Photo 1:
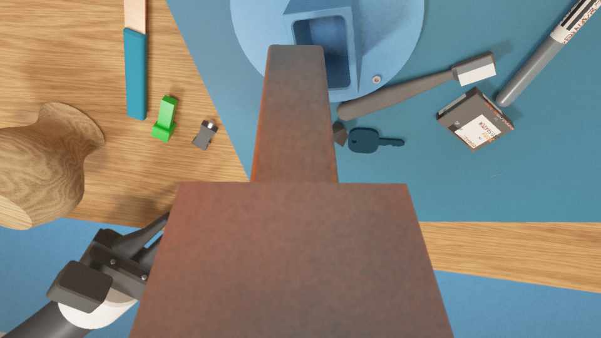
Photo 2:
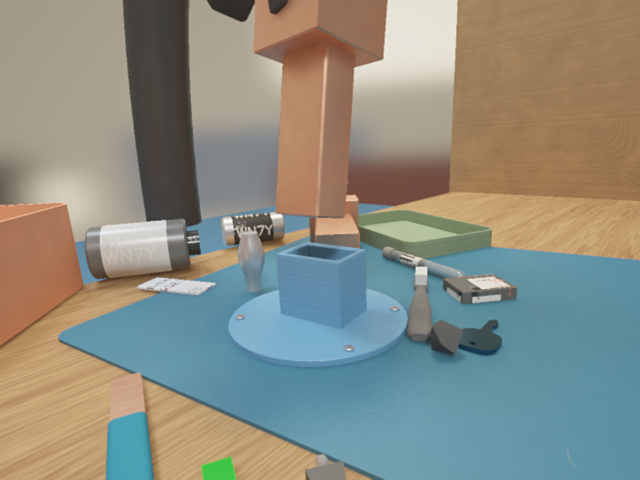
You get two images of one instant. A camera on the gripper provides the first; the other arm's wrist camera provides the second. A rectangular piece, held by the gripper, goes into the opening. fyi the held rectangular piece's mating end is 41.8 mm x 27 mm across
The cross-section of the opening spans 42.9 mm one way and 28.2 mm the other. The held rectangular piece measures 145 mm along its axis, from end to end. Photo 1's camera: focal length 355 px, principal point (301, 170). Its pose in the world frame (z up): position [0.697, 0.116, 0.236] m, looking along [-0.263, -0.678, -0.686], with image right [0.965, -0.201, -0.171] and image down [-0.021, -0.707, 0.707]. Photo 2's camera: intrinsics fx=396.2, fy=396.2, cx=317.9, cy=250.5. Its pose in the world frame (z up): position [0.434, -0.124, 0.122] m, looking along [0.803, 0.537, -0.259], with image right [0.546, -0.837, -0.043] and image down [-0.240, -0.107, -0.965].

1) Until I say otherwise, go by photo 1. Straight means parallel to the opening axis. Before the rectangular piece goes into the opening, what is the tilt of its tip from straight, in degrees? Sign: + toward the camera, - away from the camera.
-4.6°
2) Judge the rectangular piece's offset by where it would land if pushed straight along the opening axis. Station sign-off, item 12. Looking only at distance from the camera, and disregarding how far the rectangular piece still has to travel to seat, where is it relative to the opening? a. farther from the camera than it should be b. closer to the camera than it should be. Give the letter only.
a
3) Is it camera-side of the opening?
No.
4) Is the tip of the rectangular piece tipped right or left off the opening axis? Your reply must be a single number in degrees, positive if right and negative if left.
-9.4
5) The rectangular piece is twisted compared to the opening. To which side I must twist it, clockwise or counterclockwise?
Counterclockwise
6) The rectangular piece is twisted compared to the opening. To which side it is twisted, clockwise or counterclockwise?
Clockwise
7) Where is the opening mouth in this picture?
(322, 56)
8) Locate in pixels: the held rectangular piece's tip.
(295, 82)
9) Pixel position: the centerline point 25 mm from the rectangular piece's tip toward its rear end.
(295, 109)
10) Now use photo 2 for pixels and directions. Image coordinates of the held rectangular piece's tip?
(309, 216)
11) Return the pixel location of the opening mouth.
(321, 251)
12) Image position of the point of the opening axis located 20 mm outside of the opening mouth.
(319, 223)
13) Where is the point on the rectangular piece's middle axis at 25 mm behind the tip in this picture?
(311, 178)
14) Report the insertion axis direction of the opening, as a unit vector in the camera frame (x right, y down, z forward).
[0.04, 0.96, 0.26]
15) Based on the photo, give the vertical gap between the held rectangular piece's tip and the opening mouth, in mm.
26.6
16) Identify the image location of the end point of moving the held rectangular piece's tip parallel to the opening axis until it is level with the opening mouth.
(311, 255)
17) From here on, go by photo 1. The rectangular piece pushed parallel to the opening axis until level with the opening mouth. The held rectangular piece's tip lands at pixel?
(303, 57)
